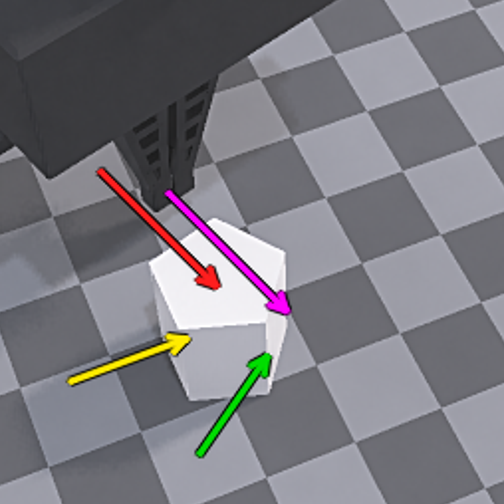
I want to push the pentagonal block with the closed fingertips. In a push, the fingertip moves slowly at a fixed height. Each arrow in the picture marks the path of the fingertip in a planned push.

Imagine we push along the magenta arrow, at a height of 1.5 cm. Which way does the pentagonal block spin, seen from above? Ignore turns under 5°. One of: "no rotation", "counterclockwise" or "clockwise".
clockwise
